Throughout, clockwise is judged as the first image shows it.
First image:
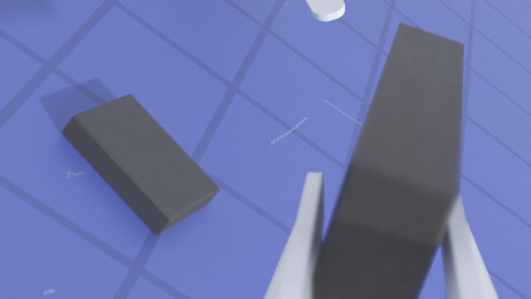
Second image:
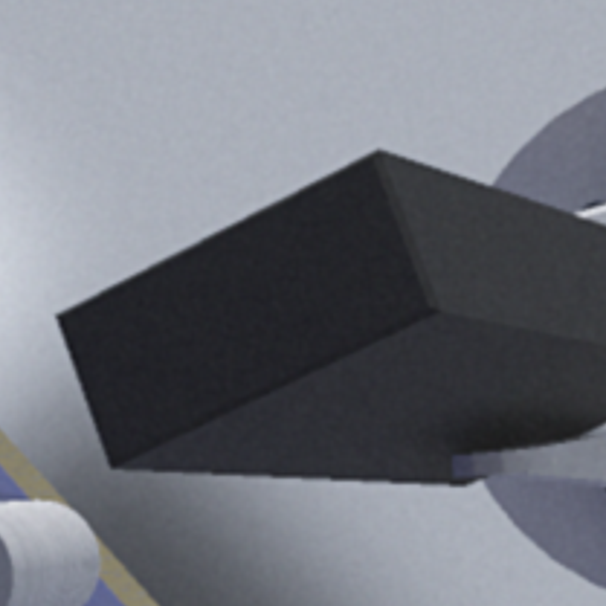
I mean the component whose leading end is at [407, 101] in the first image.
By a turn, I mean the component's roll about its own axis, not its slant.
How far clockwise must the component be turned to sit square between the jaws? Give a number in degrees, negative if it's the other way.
-18.2
